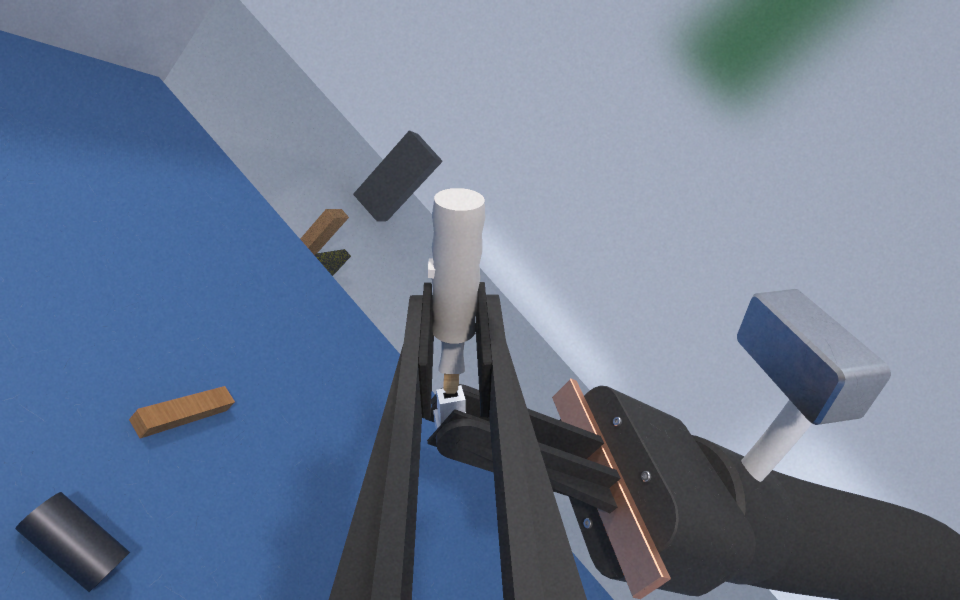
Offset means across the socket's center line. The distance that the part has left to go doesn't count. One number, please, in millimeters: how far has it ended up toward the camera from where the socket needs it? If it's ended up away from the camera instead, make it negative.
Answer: +20.9 mm

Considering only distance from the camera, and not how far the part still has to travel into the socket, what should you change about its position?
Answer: Move it farther from the camera

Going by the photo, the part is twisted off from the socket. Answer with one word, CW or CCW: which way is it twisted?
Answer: CW

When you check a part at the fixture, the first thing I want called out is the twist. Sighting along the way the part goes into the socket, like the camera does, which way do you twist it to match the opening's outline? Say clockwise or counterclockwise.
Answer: counterclockwise

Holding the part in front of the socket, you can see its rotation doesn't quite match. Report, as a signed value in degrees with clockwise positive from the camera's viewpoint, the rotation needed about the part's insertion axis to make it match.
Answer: -12 degrees

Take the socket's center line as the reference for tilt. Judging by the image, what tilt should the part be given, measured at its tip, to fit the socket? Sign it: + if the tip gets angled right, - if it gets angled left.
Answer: 2°
